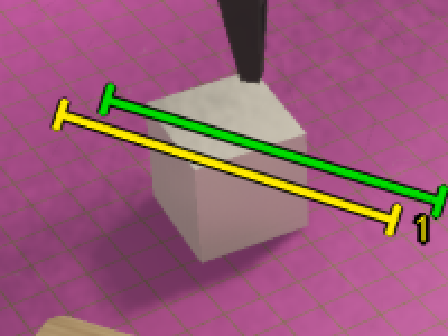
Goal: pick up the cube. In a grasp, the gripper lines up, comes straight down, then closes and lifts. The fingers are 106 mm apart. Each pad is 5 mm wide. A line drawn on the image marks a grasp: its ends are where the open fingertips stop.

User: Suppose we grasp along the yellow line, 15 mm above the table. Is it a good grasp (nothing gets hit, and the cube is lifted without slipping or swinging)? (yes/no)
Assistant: yes
